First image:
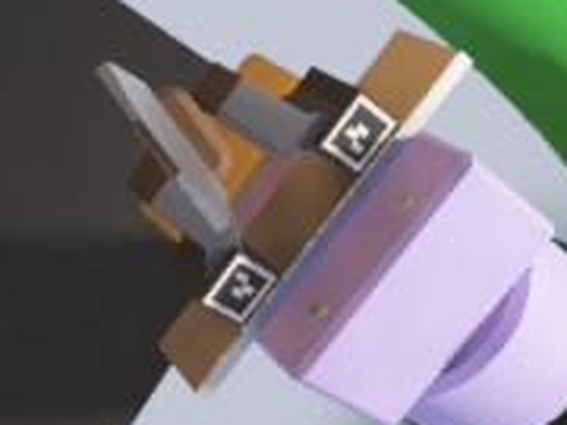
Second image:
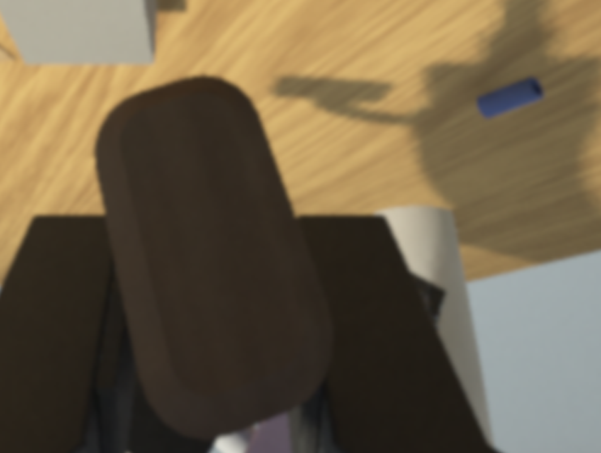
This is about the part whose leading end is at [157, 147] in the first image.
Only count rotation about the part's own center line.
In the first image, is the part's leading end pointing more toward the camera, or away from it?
toward
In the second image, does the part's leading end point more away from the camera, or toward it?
away
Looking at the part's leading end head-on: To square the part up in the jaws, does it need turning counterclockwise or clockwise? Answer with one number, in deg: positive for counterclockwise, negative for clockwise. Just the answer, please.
18
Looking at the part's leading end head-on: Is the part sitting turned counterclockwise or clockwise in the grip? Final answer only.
clockwise
